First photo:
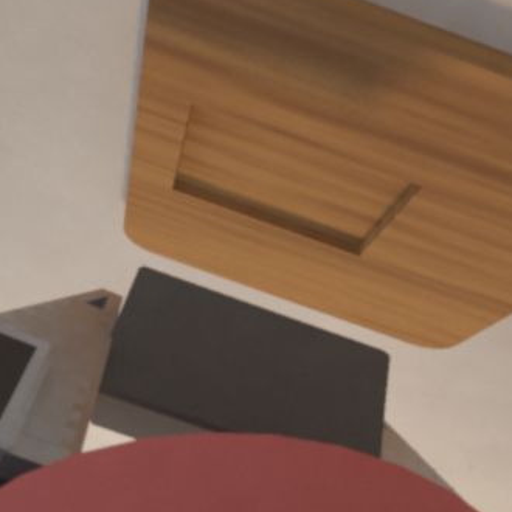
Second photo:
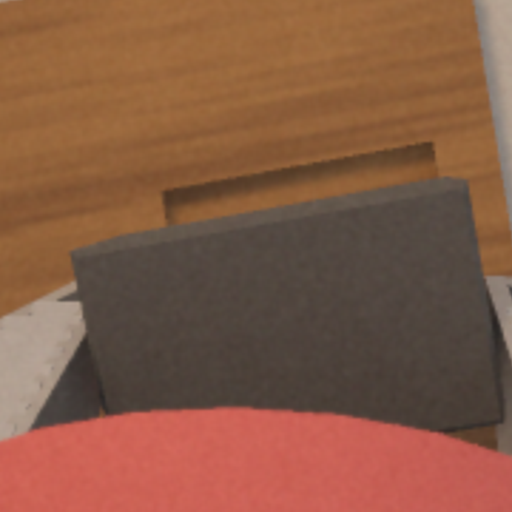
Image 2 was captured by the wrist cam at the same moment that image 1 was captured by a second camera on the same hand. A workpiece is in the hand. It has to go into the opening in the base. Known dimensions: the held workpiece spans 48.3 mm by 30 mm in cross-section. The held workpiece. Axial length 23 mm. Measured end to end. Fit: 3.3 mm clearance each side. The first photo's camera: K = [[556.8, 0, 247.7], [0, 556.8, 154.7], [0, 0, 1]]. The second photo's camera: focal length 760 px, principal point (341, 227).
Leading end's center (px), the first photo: (248, 332)
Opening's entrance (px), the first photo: (284, 188)
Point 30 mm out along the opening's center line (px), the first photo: (255, 297)
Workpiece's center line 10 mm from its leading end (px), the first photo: (234, 382)
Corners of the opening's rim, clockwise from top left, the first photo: (191, 103), (422, 186), (359, 256), (171, 189)
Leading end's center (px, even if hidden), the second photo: (301, 304)
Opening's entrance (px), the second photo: (312, 256)
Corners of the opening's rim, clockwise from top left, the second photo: (159, 190), (432, 141), (463, 322), (195, 369)
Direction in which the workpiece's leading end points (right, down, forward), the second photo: [0.01, -0.08, 1.00]
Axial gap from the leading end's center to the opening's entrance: 39 mm
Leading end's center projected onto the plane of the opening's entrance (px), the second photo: (314, 269)
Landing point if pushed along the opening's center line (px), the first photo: (287, 183)

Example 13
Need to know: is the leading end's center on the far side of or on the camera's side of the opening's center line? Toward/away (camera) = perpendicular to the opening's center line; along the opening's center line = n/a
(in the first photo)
Camera's side

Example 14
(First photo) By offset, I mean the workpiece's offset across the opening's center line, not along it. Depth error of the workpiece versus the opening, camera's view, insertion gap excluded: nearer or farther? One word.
nearer

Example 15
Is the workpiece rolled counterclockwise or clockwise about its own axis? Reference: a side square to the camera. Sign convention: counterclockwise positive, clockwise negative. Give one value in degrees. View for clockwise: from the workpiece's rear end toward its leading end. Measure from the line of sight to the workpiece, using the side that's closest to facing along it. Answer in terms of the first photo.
-8

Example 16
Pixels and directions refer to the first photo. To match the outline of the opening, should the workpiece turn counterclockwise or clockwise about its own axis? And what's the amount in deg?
0°

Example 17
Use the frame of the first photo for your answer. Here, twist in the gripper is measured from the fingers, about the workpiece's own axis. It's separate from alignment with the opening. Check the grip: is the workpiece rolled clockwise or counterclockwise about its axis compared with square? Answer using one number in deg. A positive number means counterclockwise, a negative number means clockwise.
+11
